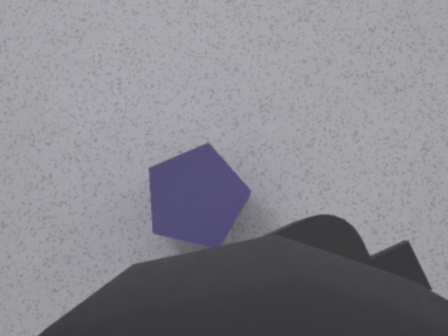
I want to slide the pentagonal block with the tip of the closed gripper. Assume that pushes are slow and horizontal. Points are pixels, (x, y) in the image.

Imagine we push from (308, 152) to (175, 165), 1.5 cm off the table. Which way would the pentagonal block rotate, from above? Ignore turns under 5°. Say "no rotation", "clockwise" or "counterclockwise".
counterclockwise
